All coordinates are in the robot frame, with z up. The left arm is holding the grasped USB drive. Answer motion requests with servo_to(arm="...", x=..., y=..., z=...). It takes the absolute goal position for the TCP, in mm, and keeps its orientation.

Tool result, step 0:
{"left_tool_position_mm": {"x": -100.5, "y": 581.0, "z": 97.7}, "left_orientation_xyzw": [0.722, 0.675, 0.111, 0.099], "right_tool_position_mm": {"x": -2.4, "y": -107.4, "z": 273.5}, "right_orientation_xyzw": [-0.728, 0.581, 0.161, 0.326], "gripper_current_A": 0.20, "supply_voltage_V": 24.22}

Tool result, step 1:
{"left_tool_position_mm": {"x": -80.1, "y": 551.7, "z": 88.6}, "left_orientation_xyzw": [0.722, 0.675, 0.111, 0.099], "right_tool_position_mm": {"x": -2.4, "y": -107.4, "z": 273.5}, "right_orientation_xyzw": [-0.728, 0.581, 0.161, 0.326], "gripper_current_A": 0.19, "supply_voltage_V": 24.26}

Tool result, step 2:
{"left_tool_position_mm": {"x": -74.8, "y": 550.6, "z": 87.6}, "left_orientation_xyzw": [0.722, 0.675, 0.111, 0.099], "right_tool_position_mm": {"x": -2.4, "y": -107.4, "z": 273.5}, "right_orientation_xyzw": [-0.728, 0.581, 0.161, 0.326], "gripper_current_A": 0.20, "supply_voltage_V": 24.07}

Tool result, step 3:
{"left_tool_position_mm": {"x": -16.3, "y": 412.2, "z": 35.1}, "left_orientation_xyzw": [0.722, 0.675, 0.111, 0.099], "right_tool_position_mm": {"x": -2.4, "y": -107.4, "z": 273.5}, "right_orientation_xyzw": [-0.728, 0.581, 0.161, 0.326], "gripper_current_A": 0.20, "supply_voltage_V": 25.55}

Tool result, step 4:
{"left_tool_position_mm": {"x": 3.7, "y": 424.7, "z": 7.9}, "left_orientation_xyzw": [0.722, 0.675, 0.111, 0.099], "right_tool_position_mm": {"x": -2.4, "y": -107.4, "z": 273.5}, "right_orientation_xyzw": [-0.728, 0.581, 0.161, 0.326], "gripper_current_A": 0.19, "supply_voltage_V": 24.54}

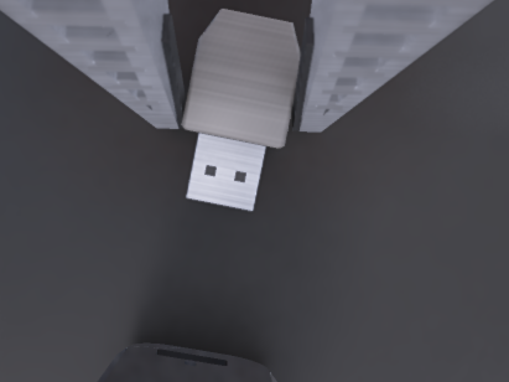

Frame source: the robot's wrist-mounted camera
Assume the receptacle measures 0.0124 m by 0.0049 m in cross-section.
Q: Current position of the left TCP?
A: {"x": 3.7, "y": 424.7, "z": 7.9}
